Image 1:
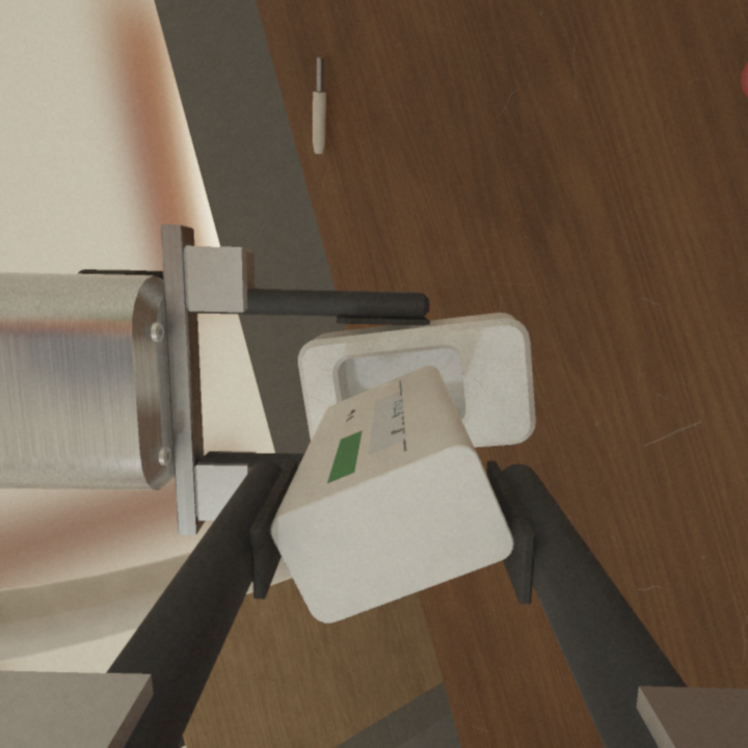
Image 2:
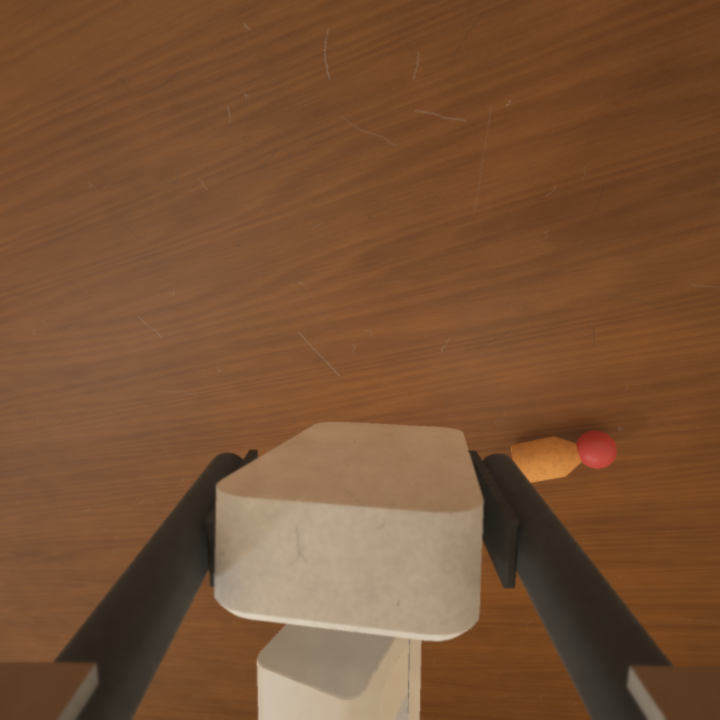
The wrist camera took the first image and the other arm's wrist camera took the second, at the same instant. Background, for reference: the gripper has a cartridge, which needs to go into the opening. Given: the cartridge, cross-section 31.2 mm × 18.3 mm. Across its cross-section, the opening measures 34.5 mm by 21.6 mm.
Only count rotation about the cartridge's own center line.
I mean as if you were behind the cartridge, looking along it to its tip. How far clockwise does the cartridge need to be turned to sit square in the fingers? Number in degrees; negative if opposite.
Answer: 24
